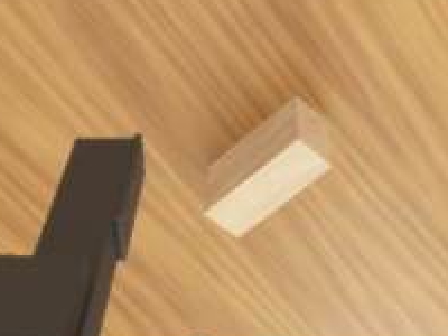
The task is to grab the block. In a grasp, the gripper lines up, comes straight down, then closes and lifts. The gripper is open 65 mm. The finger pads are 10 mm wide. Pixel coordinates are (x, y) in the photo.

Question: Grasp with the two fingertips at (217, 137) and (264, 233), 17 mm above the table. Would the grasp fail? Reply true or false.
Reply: false
